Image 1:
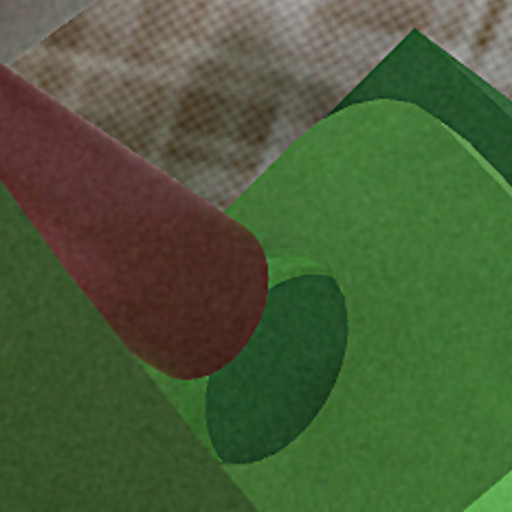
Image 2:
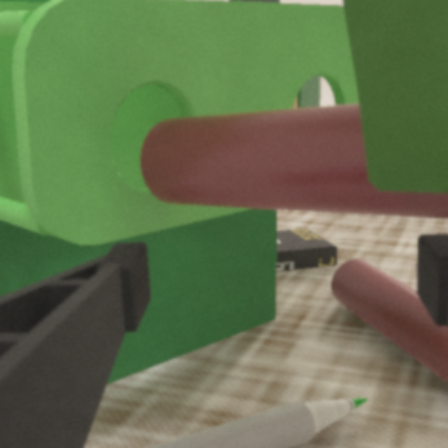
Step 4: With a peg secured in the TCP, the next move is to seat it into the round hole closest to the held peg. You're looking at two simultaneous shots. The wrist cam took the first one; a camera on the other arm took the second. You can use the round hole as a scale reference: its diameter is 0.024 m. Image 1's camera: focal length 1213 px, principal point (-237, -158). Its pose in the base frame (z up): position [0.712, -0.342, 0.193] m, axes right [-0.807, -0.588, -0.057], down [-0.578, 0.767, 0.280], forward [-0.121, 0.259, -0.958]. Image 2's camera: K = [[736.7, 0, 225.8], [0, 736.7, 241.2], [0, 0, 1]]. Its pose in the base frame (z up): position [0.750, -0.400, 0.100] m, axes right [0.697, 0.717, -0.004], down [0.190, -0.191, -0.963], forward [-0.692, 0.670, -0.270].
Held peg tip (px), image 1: (199, 296)
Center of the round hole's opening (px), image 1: (254, 351)
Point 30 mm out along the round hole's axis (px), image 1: (41, 203)
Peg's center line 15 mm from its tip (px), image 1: (102, 234)
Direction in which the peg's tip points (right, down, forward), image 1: [0.80, 0.55, 0.24]
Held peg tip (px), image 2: (174, 161)
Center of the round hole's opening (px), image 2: (156, 138)
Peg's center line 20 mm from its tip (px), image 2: (237, 160)
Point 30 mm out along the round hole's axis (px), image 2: (252, 152)
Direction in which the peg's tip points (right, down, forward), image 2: [-0.68, -0.07, 0.73]
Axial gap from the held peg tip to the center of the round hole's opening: 6 mm
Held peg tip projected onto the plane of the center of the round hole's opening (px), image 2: (157, 158)
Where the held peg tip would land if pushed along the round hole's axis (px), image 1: (240, 325)
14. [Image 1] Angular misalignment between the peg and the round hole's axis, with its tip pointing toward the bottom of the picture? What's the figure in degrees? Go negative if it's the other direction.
-2
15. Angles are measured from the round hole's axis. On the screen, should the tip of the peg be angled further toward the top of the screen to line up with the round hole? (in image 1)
No
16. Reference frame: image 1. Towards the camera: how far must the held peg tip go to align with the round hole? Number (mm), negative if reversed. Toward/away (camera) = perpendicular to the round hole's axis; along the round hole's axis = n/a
4
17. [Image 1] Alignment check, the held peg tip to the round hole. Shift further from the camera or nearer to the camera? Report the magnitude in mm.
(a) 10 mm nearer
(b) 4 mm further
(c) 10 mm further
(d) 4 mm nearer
d
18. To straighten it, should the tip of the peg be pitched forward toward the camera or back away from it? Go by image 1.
The tip should be pitched forward toward the camera.
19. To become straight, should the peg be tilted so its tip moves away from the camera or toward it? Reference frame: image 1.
It should be tilted so its tip moves toward the camera.
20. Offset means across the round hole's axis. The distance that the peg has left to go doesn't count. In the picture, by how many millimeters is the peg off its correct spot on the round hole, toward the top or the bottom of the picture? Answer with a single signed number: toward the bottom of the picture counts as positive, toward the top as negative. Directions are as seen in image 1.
-2 mm
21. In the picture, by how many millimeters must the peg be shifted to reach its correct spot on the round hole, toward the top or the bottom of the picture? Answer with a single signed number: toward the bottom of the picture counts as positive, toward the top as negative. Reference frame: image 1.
+2 mm
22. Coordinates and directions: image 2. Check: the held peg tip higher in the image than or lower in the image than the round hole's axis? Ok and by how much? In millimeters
4 mm lower
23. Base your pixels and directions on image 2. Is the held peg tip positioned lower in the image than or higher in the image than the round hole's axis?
Lower
